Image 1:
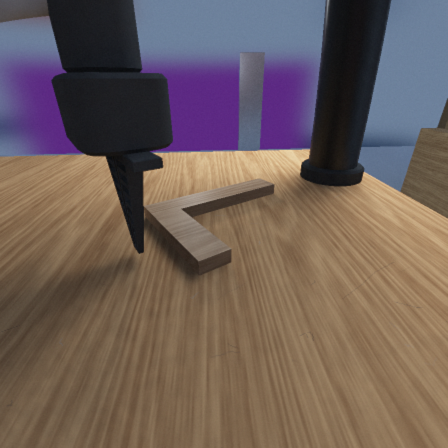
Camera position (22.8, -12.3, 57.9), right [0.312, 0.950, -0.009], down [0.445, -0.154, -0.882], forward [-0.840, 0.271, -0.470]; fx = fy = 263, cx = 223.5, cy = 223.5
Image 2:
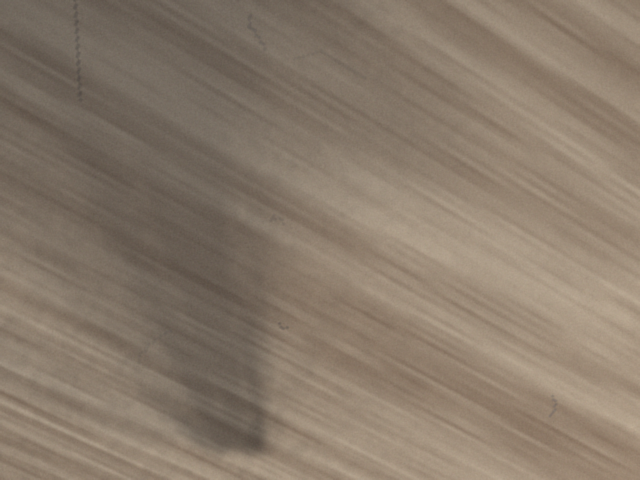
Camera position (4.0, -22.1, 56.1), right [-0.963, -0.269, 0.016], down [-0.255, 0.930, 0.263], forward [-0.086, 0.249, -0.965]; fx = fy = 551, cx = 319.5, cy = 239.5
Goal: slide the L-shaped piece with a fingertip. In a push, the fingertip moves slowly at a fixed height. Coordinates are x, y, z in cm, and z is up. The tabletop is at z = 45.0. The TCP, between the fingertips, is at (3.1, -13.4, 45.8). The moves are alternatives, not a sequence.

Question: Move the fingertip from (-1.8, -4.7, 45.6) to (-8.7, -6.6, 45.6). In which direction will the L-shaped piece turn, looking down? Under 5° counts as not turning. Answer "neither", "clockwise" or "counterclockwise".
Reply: counterclockwise

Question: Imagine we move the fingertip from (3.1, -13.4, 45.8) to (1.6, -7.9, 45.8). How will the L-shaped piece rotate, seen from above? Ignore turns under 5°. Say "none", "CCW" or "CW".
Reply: CCW

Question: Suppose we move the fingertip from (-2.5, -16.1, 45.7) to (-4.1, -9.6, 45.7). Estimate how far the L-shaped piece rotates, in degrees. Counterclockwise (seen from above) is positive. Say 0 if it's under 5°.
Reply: -6
